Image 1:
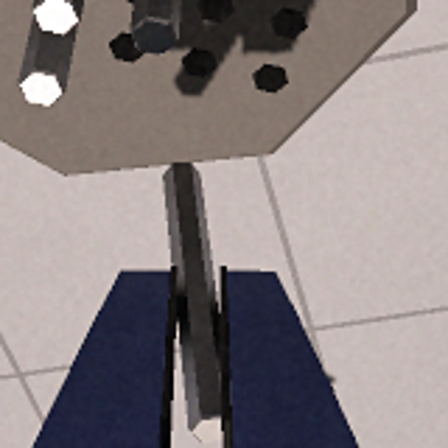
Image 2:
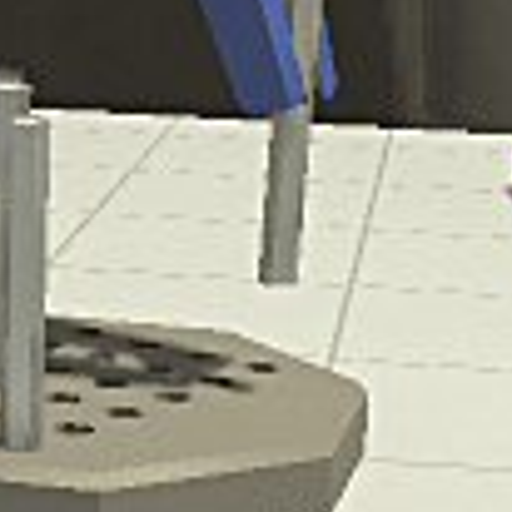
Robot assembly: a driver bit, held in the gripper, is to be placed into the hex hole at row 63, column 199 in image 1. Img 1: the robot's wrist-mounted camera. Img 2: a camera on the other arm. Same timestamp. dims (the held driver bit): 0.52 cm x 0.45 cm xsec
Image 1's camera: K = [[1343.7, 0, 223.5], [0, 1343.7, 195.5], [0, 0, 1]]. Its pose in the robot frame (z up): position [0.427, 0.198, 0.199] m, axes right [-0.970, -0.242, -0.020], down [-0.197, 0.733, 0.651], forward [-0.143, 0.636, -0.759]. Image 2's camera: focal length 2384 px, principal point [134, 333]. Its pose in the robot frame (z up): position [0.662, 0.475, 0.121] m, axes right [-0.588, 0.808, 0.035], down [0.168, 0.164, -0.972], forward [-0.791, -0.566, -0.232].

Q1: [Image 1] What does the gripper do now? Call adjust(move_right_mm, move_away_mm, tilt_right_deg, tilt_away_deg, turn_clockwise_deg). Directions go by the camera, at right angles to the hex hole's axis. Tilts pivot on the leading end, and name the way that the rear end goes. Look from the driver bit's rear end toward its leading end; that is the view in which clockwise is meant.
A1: adjust(1.5, -8.5, -7, 1, 13)
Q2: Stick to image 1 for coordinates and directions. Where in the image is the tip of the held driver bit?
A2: [181, 173]
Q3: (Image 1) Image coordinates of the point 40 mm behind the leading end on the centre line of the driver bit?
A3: [207, 393]
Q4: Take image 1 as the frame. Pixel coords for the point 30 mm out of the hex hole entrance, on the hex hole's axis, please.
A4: [191, 201]
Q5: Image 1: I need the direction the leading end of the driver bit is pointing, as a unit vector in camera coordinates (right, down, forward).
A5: [-0.10, -0.65, 0.76]
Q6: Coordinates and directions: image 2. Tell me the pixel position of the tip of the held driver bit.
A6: [277, 284]
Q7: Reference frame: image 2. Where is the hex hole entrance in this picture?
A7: [217, 381]
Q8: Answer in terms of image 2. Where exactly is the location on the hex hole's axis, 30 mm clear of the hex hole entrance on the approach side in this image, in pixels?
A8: [227, 157]
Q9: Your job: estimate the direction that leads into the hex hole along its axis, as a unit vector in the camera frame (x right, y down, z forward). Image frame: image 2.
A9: [-0.03, 0.97, 0.23]
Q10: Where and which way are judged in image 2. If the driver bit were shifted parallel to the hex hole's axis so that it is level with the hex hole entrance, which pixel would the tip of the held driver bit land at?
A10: [271, 393]
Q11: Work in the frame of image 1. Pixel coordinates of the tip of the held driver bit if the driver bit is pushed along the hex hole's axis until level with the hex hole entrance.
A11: [185, 110]
